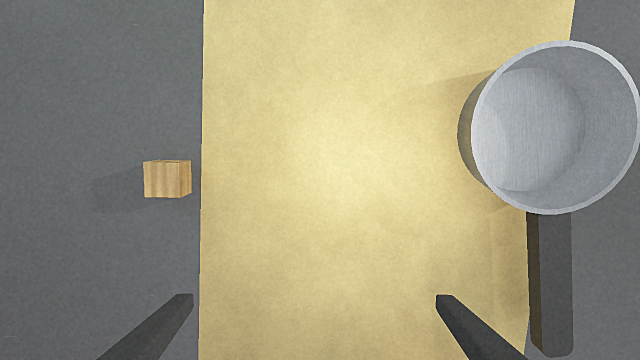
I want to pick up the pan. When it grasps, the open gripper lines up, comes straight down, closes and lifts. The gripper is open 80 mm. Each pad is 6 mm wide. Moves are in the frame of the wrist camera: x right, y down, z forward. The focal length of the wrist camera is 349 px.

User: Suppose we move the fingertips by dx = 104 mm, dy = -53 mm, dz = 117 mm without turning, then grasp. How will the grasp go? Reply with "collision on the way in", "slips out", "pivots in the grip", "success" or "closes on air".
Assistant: pivots in the grip
